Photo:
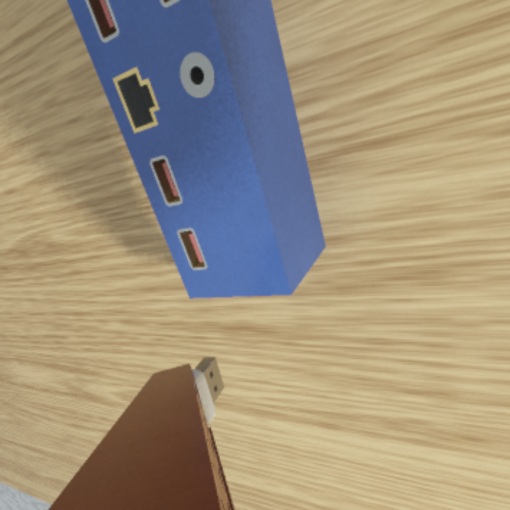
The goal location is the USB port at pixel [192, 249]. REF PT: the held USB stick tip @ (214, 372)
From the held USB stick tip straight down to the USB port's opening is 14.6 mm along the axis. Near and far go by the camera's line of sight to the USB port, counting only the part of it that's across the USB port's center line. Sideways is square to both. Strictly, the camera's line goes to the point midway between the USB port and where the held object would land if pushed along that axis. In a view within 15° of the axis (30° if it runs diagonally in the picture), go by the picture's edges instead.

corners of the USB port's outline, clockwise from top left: (179, 232), (191, 230), (205, 266), (193, 267)
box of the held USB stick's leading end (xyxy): [203, 356, 225, 387]
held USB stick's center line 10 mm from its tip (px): (201, 389)
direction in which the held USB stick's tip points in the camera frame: [0.43, -0.47, 0.77]
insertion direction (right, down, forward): [0.51, -0.59, 0.63]
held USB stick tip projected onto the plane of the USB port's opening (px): (234, 346)
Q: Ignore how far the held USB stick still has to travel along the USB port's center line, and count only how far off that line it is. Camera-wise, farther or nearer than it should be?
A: Farther
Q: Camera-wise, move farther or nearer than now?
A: Nearer
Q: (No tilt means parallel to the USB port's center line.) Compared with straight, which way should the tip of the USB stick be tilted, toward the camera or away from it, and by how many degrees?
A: Toward the camera, 11°
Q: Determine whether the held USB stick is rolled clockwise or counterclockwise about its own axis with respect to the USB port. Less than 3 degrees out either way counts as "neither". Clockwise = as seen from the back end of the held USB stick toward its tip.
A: neither
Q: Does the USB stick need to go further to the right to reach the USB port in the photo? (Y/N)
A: N
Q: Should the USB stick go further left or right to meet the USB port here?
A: left
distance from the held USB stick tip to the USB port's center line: 38 mm
